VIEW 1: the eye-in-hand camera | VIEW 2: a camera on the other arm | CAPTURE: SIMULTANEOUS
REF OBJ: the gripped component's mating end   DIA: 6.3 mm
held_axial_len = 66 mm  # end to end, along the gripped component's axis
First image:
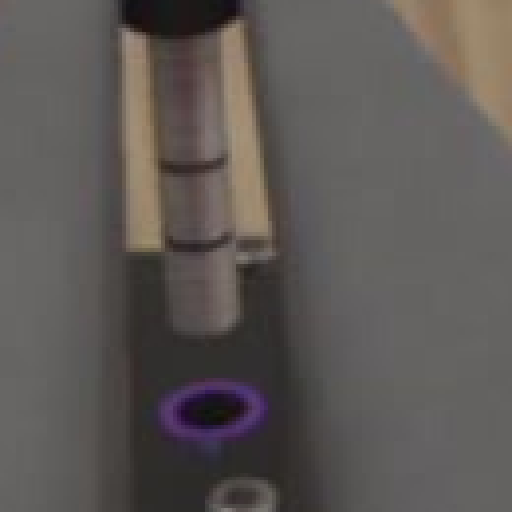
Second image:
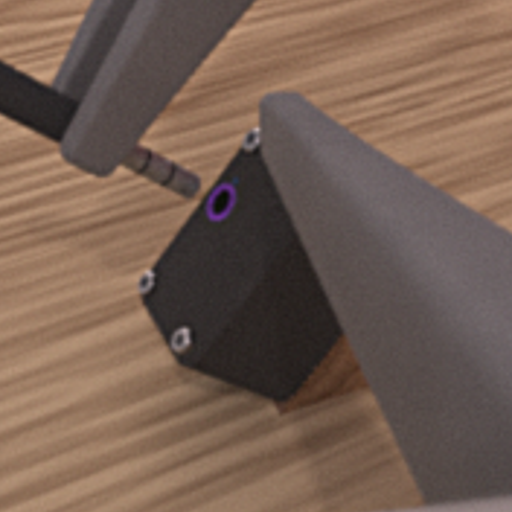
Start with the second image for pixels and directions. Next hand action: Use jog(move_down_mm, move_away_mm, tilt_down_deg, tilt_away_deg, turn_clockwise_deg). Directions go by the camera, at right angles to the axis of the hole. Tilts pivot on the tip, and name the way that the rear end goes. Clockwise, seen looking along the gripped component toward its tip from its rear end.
jog(0.1, -0.1, 0, 0, 0)
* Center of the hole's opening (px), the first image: x=211, y=410
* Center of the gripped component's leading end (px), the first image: x=205, y=325
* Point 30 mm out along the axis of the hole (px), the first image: x=186, y=110
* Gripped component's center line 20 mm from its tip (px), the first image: x=189, y=122
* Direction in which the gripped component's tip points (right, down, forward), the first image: [0.04, 0.93, 0.36]
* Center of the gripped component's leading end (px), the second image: x=194, y=188
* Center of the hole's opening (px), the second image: x=221, y=202
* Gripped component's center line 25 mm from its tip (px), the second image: x=113, y=146
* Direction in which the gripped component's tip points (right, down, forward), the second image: [0.73, 0.39, 0.57]
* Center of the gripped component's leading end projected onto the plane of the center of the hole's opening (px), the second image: x=221, y=201
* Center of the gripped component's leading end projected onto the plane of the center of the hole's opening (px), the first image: x=212, y=410
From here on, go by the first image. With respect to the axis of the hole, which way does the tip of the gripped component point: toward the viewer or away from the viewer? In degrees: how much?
0.1° away
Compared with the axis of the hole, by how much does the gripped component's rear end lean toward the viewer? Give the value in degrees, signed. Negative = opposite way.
0.1
